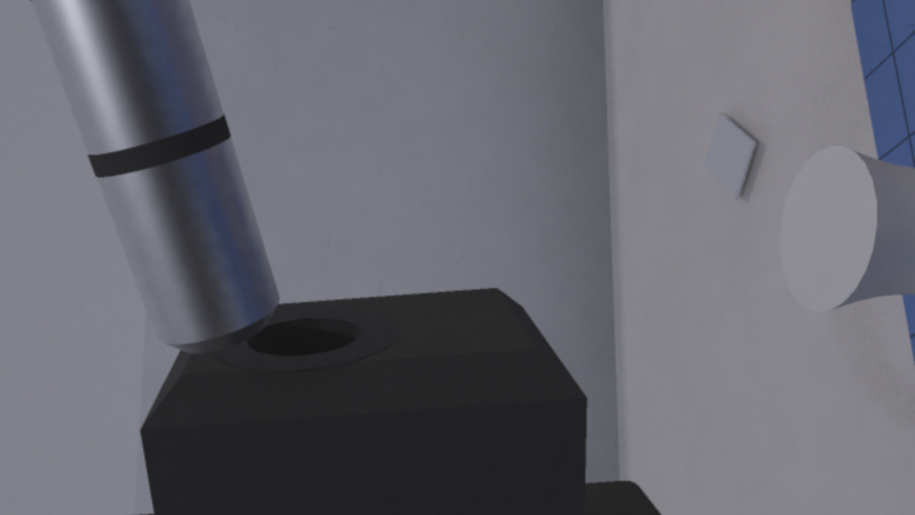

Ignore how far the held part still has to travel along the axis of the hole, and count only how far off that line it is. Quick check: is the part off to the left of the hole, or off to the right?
It's off to the left.
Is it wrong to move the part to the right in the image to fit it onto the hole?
No
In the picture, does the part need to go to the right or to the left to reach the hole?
It needs to go to the right.
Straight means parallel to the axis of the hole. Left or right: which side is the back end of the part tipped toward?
Left
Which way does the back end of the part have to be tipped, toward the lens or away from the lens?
Away from the lens
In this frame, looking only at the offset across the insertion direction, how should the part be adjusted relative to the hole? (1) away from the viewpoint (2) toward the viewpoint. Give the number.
1
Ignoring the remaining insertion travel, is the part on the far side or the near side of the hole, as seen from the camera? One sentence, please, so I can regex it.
It is on the near side.
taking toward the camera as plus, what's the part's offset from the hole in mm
+6.5 mm
